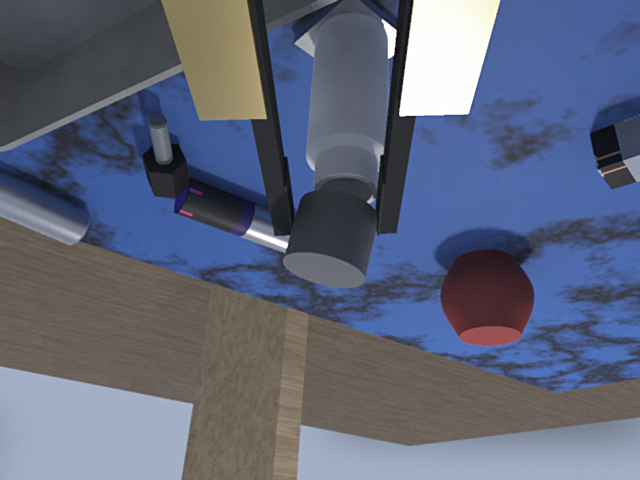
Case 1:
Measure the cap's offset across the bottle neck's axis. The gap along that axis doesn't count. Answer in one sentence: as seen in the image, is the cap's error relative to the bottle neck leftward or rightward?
Its error is leftward.
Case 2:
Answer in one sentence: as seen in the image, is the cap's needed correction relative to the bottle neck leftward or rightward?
Its needed correction is rightward.
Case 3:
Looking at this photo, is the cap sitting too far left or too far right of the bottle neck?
It's sitting too far left.
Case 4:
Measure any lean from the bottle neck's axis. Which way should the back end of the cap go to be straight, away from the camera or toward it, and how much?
Toward the camera, 4 degrees.
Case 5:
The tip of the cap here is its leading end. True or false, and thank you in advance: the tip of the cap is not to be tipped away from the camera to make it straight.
False
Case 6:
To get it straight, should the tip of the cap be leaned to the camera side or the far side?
Lean it 4° to the far side.
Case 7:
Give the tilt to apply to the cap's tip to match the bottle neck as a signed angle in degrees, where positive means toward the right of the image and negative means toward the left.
-10°
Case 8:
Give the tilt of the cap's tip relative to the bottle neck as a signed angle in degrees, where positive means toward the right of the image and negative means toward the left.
+10°
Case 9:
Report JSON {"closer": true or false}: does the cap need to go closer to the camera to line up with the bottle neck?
{"closer": true}
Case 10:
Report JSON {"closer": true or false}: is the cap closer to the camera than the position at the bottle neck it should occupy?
{"closer": false}
